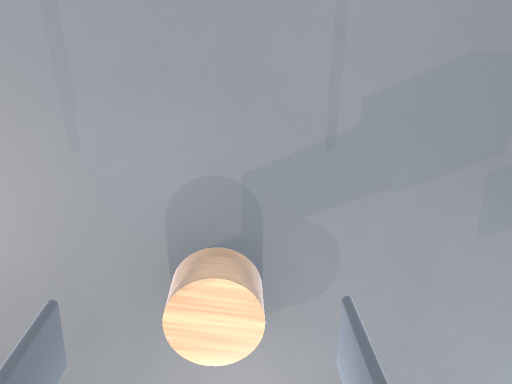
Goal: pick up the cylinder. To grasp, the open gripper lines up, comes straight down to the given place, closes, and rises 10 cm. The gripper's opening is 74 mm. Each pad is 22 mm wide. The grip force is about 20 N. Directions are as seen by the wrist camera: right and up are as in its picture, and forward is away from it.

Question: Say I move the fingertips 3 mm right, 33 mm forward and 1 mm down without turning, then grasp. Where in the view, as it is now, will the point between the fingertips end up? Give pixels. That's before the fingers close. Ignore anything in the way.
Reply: (223, 305)

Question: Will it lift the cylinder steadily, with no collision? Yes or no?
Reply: Yes
